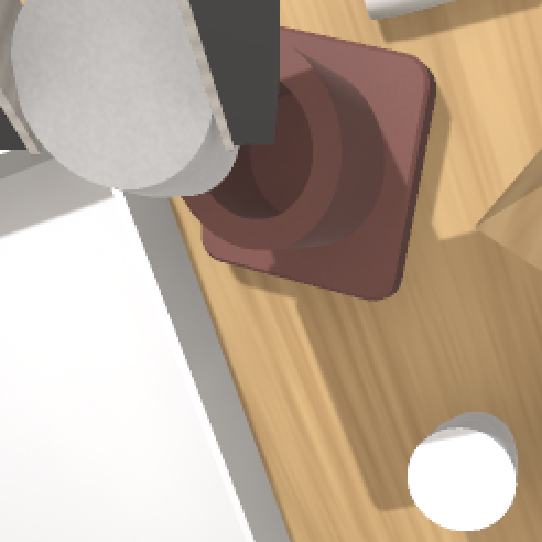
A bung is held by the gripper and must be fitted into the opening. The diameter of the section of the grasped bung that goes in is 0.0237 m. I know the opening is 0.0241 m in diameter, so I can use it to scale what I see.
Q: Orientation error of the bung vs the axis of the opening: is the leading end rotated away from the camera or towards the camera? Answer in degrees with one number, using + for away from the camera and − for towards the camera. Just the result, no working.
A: 13

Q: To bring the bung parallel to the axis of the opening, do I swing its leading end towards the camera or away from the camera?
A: towards

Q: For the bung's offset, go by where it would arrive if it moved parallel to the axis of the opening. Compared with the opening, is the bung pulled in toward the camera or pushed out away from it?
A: Pushed out

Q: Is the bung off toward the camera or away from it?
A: away

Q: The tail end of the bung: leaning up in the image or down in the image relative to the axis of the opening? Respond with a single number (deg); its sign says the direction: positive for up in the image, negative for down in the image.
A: 9

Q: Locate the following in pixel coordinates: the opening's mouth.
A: (250, 147)

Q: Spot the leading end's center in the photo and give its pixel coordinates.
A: (177, 128)

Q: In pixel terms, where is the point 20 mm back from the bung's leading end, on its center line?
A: (125, 88)

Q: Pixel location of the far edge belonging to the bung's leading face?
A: (114, 111)

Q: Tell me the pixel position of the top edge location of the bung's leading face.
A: (182, 57)

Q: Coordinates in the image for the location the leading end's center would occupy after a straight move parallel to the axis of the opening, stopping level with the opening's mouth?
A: (226, 139)
